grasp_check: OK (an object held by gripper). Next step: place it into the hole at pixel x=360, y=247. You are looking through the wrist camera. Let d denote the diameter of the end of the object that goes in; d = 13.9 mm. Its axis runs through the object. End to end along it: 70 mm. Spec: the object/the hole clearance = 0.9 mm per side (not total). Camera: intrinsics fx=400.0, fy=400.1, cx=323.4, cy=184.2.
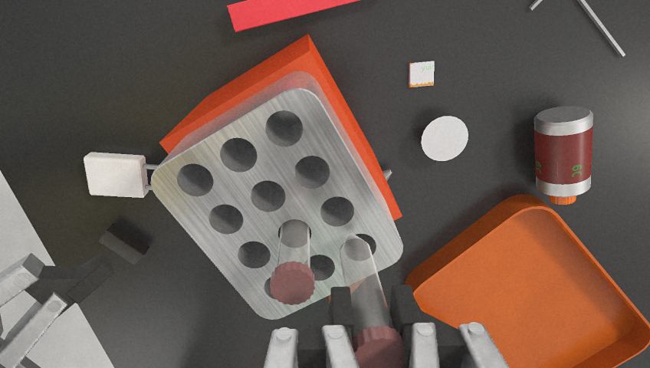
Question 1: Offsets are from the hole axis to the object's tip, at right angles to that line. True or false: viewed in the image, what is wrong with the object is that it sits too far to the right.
False
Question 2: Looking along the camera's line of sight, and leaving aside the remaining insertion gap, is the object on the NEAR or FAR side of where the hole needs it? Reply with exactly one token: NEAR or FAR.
NEAR
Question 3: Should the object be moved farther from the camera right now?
Yes
